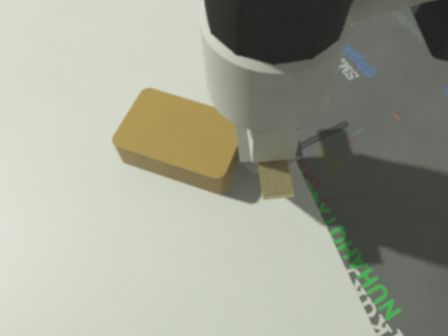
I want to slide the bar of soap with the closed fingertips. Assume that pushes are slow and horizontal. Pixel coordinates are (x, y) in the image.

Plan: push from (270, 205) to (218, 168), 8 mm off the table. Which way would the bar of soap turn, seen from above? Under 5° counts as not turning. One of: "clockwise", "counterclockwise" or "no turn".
no turn
